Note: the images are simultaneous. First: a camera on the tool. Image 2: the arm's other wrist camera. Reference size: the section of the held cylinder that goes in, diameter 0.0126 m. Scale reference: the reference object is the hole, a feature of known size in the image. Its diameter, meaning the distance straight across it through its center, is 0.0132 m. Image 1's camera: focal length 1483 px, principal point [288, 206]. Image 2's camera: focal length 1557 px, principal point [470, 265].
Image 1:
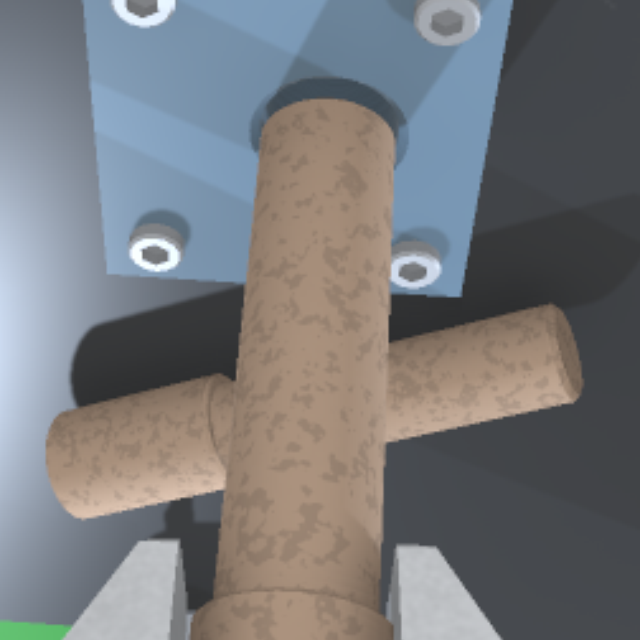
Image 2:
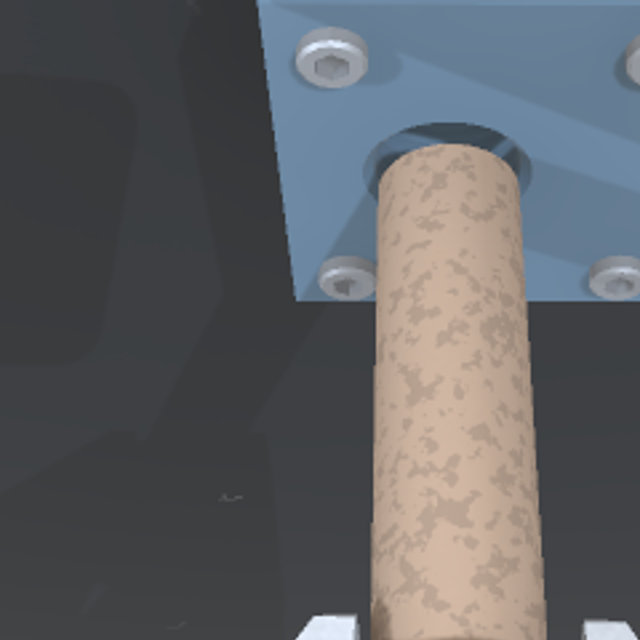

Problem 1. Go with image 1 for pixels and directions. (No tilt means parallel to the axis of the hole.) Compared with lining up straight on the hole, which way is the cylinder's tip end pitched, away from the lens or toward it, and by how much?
Toward the lens, 6.8°

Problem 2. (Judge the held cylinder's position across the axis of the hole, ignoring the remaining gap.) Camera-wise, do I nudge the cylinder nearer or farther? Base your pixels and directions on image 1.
farther

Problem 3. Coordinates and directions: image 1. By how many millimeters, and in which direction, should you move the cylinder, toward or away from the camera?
0.7 mm away from the camera
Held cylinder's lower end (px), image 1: [328, 136]
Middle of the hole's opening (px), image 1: [329, 136]
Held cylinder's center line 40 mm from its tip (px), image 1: [300, 532]
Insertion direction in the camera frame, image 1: [0.06, -0.72, 0.69]
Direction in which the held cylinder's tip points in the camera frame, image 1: [0.07, -0.80, 0.60]
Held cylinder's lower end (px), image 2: [448, 186]
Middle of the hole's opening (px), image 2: [447, 174]
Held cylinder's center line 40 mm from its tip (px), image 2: [457, 591]
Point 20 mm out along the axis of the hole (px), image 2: [450, 371]
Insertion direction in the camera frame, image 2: [-0.02, -0.84, 0.55]
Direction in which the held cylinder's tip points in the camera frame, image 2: [-0.03, -0.77, 0.64]
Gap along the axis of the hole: 0.8 mm
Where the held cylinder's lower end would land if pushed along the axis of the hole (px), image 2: [448, 179]
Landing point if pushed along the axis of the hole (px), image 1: [328, 130]

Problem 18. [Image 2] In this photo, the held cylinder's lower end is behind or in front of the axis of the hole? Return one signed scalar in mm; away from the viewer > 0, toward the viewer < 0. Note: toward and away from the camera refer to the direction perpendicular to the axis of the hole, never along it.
0.7

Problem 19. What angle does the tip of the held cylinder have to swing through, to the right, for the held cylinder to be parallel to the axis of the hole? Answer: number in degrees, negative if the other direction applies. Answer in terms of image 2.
0.4

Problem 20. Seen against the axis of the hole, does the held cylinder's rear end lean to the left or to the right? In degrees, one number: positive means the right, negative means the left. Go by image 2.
0.4
